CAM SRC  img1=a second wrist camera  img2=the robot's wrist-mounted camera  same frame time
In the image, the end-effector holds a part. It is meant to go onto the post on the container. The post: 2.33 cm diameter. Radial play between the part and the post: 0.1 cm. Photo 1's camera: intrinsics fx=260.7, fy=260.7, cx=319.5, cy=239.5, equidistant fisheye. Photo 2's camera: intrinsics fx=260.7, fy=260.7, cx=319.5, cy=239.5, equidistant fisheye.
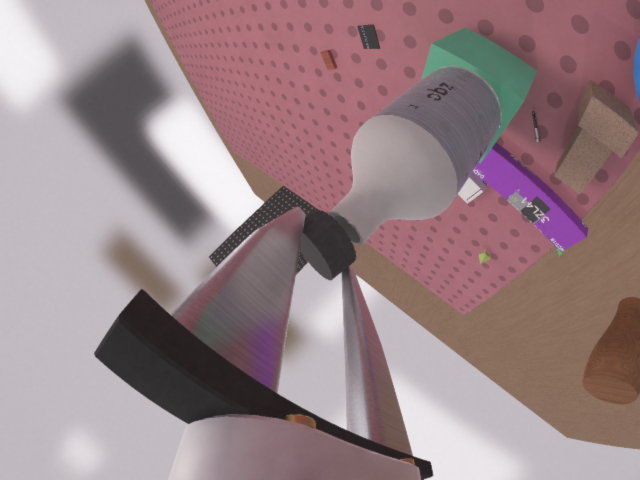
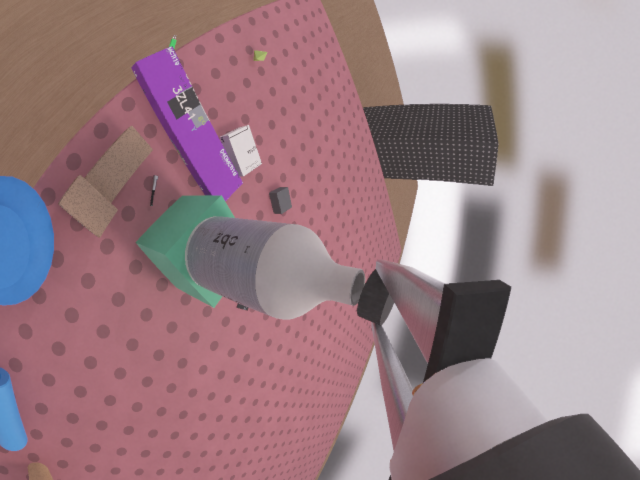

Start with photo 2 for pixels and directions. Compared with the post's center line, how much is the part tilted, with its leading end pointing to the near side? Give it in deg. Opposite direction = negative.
+3
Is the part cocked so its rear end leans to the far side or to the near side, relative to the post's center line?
Far side
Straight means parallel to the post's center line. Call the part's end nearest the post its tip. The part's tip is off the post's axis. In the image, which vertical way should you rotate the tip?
Down
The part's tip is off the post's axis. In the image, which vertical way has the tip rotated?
Up
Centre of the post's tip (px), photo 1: [345, 229]
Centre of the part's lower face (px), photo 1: [334, 236]
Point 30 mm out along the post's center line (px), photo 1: [303, 272]
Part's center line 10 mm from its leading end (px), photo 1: [318, 248]
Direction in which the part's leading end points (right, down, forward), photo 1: [0.77, -0.57, 0.29]
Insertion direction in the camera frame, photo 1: [0.68, -0.69, 0.23]
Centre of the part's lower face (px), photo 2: [368, 292]
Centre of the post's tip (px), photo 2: [358, 287]
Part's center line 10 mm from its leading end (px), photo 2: [383, 298]
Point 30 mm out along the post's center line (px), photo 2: [405, 297]
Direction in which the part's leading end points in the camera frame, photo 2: [-0.83, -0.28, 0.48]
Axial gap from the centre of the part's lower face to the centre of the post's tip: 7.2 mm
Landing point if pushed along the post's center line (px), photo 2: [357, 290]
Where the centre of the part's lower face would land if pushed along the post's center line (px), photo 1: [344, 226]
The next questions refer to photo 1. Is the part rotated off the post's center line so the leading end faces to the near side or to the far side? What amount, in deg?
Far side, 4°
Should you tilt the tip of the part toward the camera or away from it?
toward
